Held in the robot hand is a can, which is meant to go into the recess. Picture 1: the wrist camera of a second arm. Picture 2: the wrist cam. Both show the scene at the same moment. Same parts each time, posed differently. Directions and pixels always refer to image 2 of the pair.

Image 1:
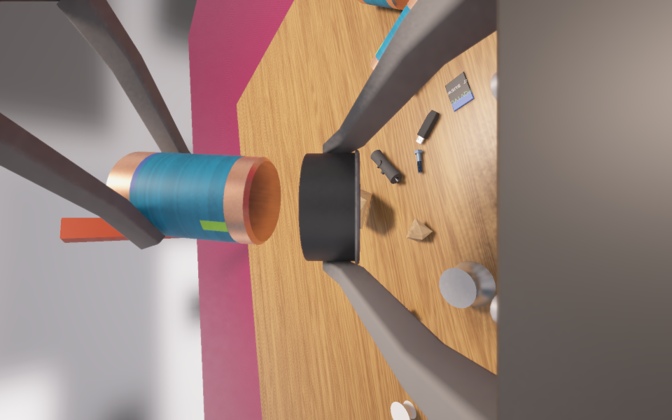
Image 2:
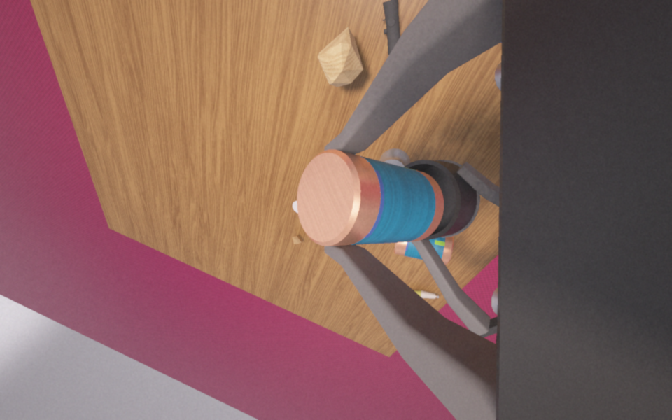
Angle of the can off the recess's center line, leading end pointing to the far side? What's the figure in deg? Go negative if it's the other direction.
1
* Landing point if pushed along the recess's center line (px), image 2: [428, 204]
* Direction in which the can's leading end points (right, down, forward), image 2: [0.75, 0.05, 0.66]

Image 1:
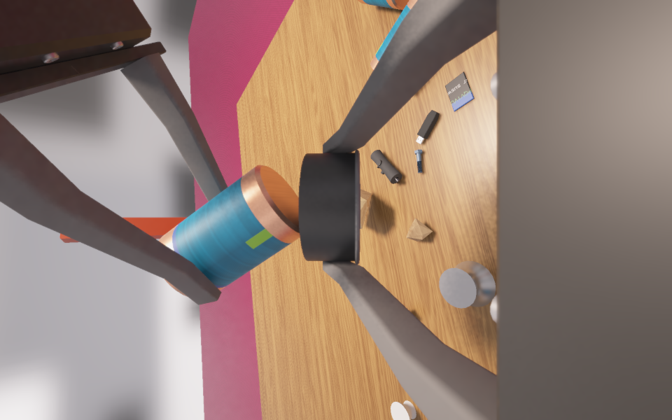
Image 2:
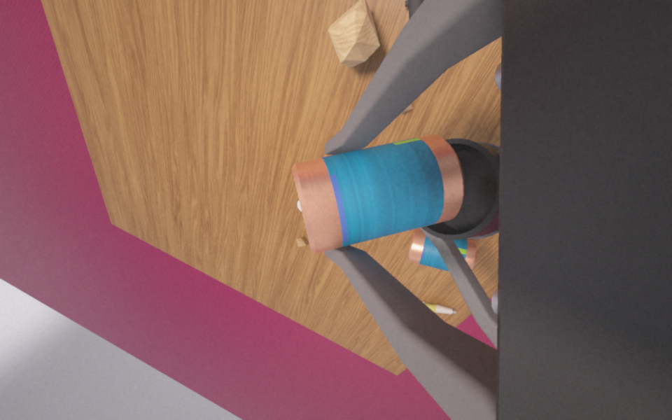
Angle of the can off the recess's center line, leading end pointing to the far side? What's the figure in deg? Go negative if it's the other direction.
-30
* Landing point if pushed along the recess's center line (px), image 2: [452, 179]
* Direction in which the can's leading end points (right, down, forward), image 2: [0.97, -0.23, 0.11]

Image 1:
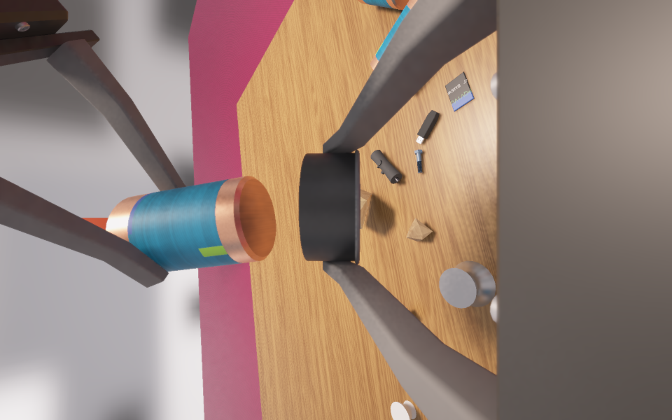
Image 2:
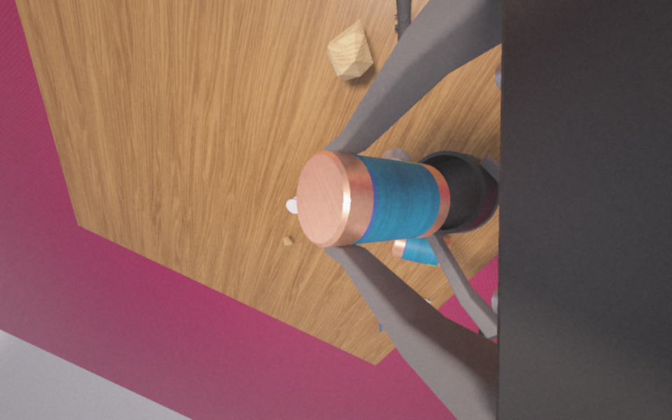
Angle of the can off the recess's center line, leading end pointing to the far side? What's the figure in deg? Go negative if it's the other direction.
-10
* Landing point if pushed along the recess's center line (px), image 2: [436, 201]
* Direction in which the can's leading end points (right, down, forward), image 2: [0.82, -0.01, 0.57]

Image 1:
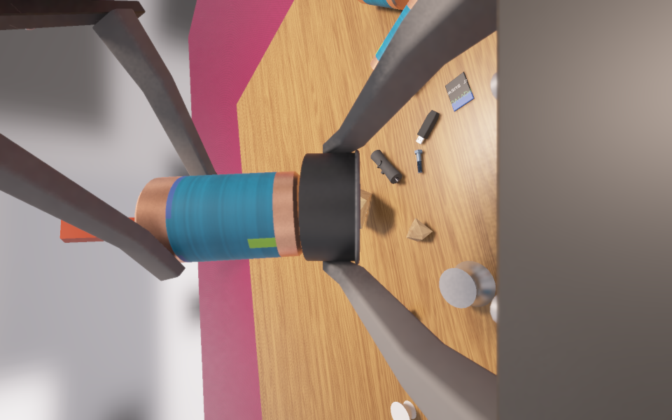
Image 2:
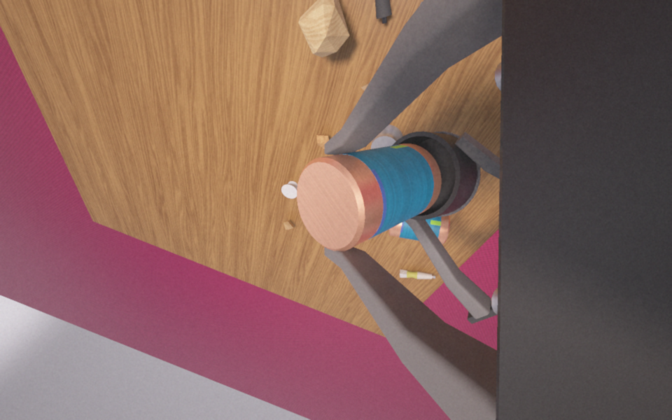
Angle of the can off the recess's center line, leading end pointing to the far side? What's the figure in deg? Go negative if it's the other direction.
1
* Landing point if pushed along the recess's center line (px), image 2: [412, 179]
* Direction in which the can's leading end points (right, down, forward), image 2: [0.71, -0.25, 0.66]

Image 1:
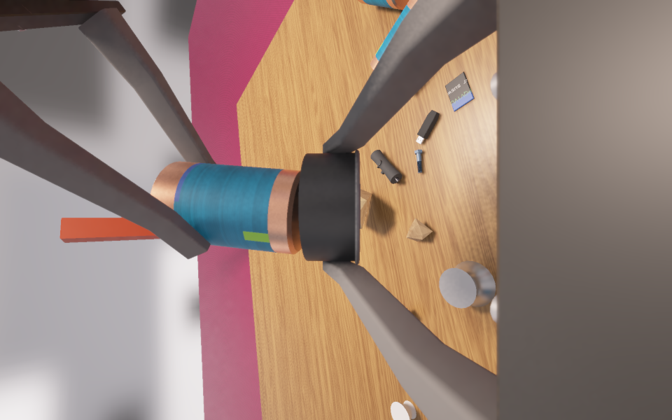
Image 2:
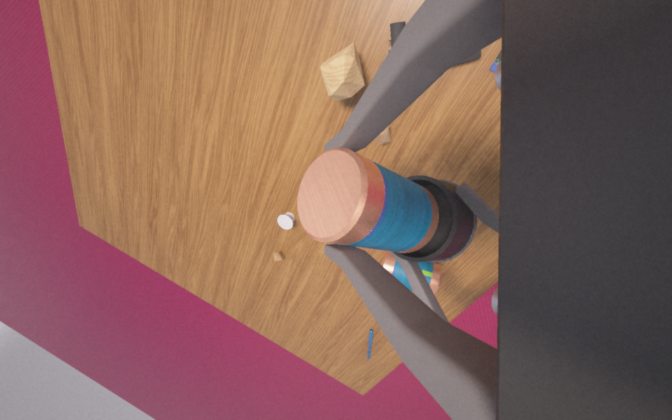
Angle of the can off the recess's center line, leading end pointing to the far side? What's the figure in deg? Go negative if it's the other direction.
2
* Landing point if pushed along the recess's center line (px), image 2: [409, 218]
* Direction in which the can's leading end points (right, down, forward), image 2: [0.69, 0.17, 0.71]

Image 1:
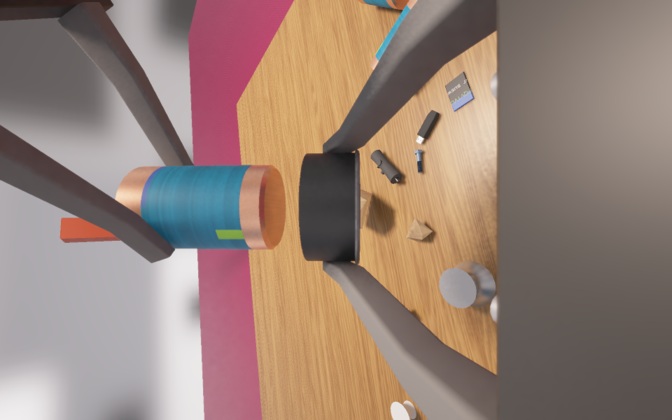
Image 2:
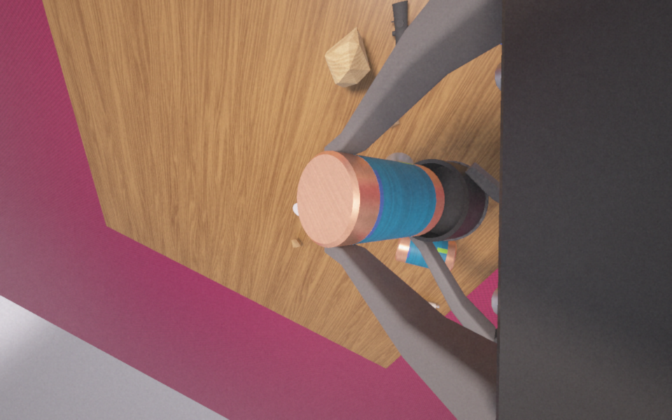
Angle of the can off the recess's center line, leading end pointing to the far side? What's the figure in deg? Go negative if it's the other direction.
0
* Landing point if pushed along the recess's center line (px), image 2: [426, 200]
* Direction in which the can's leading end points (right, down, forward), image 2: [0.75, -0.02, 0.66]
